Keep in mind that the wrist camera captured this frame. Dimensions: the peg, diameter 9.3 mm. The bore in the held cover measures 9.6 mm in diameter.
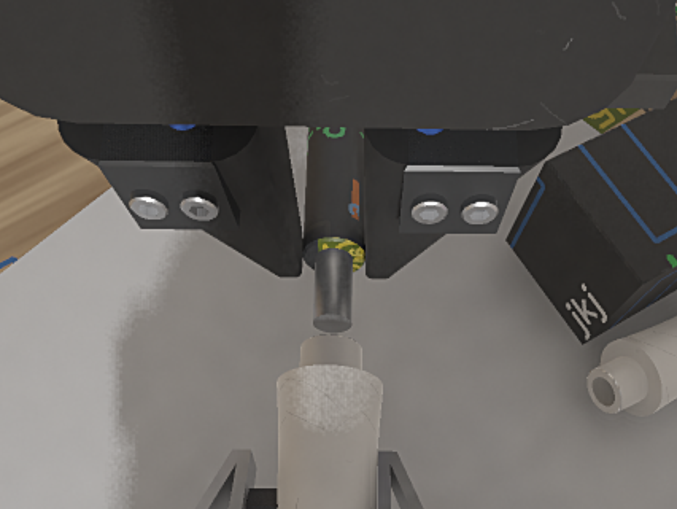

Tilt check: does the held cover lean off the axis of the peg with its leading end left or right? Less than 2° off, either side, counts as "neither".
neither
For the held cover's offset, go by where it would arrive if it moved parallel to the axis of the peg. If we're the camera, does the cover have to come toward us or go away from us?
toward us
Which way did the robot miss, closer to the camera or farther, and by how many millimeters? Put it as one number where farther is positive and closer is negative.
+3 mm
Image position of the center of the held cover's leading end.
[331, 348]
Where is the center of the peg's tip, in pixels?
[332, 323]
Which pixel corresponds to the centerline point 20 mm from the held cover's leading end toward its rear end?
[329, 427]
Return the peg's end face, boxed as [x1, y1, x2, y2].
[312, 314, 351, 332]
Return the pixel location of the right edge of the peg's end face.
[351, 324]
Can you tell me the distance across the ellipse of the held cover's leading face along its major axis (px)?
61
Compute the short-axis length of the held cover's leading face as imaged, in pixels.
27
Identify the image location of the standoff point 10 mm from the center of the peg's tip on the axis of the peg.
[331, 362]
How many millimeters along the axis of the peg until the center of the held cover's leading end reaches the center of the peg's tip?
5 mm
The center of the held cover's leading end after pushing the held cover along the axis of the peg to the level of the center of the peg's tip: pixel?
[332, 329]
